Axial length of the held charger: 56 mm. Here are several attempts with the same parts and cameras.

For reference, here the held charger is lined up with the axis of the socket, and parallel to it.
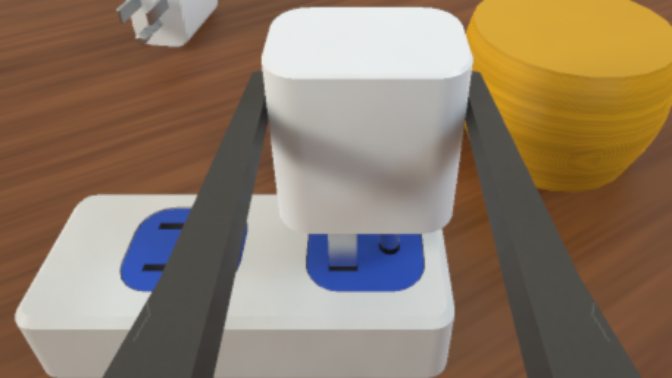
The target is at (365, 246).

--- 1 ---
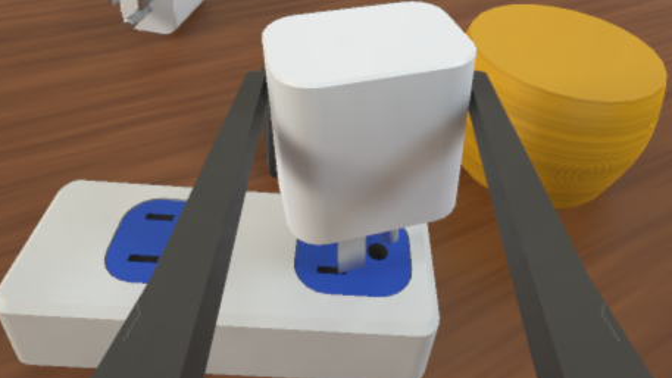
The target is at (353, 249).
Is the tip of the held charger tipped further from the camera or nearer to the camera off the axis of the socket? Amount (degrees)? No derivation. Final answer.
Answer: further, 0.7°
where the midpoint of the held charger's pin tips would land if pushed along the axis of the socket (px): (364, 250)

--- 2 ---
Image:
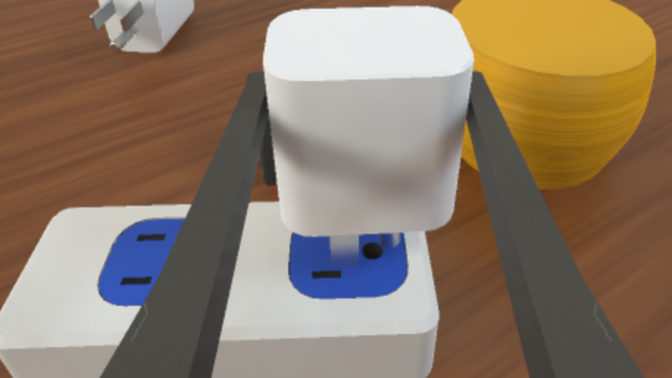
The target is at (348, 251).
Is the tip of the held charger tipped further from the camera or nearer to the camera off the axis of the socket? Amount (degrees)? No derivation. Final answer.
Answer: 0.0°
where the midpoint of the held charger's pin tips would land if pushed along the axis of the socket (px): (365, 246)

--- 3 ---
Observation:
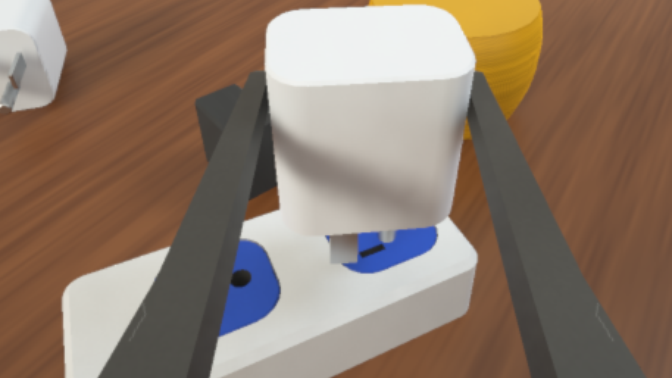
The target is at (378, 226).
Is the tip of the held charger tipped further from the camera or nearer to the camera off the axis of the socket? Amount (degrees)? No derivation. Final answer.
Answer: further, 1.9°
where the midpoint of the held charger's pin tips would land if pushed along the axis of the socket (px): (362, 256)

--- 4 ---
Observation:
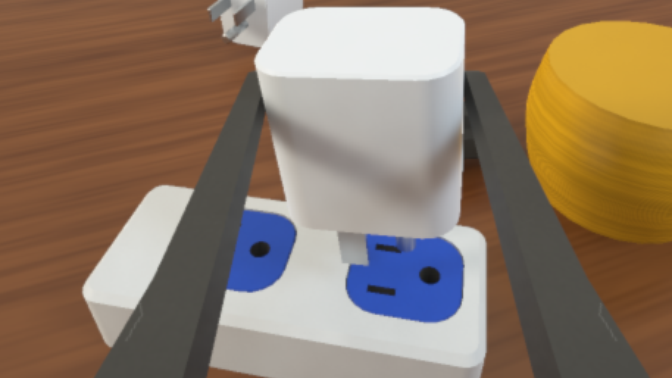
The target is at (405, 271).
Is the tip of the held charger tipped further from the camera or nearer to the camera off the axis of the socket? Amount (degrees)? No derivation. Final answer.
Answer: 0.0°
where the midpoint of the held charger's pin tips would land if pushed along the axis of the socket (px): (381, 264)

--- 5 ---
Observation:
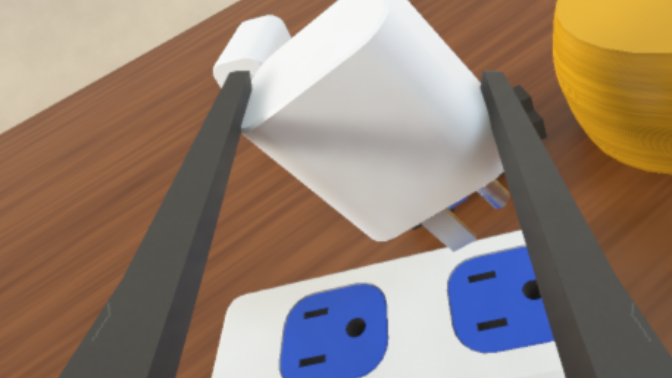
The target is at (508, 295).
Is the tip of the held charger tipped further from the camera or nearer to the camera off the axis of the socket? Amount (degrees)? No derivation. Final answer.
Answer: nearer, 2.0°
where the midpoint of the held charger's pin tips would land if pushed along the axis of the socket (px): (496, 261)

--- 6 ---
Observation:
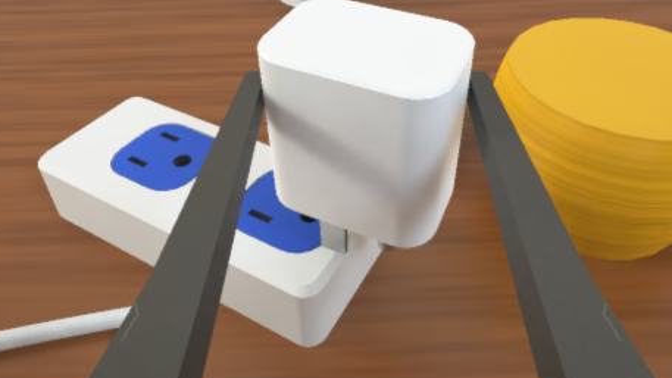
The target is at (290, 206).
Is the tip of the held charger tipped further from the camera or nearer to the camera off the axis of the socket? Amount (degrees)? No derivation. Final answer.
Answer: further, 2.6°
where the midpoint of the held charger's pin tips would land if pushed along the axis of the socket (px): (365, 237)

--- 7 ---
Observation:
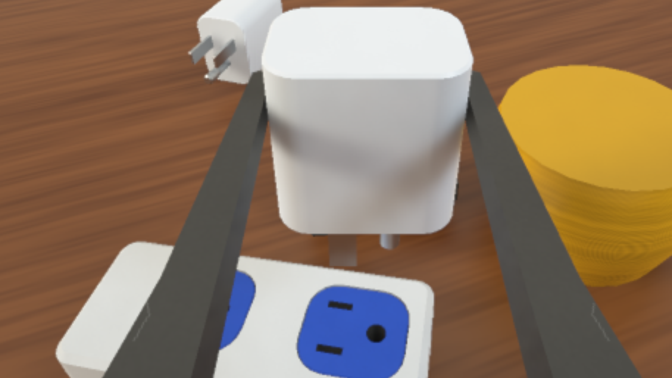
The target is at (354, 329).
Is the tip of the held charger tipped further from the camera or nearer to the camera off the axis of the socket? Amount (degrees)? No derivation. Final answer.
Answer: nearer, 0.7°
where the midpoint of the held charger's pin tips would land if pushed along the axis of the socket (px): (368, 309)
